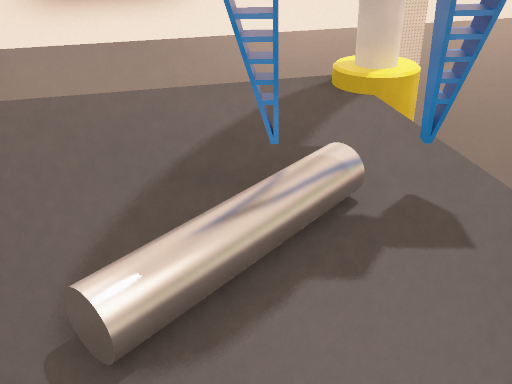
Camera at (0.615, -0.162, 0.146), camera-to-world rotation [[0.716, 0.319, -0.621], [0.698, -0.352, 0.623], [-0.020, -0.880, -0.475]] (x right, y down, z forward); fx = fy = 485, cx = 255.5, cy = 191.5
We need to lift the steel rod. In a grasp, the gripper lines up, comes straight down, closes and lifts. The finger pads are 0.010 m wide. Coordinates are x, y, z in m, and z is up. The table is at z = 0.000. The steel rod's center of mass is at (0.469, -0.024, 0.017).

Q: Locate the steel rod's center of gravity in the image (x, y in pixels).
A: (244, 228)
